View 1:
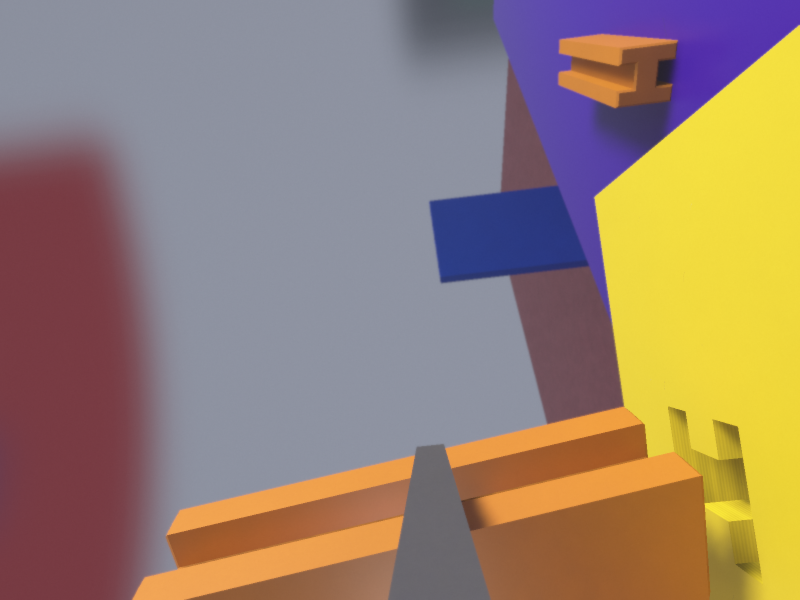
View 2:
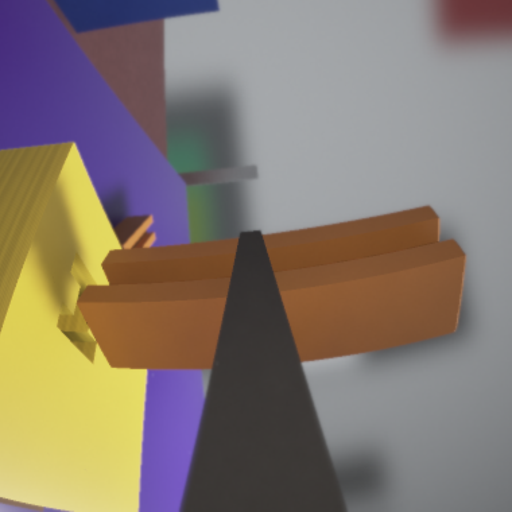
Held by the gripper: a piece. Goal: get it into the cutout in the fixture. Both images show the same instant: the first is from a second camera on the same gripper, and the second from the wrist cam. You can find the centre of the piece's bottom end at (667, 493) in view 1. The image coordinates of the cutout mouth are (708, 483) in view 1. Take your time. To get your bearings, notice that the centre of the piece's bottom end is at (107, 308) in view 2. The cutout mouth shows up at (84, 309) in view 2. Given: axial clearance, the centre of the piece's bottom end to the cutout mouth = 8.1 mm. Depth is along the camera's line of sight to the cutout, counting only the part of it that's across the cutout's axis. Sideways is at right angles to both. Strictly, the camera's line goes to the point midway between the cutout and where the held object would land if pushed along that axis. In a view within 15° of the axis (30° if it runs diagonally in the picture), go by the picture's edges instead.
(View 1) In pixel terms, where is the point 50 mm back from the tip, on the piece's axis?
(413, 555)
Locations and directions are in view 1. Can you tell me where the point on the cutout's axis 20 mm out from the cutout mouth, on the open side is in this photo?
(604, 493)
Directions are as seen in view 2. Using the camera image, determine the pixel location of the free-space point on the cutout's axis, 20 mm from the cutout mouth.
(146, 309)
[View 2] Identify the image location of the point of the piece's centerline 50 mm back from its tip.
(279, 297)
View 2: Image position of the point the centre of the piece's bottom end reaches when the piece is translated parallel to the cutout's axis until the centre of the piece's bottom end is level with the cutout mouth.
(82, 307)
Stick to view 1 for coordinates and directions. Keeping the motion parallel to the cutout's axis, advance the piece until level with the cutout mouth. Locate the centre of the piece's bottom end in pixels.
(709, 489)
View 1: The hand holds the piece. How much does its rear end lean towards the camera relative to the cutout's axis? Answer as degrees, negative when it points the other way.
+1
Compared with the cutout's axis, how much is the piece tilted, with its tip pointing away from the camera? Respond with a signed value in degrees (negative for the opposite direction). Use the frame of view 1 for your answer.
+1
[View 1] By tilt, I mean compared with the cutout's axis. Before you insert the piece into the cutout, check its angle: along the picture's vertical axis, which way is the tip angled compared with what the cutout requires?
Up
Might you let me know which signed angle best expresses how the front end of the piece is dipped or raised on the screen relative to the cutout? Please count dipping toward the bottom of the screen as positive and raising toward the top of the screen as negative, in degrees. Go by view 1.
-7°
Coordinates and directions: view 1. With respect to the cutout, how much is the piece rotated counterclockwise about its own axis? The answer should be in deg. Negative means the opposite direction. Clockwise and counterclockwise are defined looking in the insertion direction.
-19
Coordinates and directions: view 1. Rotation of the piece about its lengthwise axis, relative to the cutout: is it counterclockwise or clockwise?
clockwise
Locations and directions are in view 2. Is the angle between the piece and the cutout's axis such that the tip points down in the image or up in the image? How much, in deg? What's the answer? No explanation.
0 degrees
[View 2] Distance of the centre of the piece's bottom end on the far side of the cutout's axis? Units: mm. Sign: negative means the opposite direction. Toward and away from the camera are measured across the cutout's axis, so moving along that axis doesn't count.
-1.1
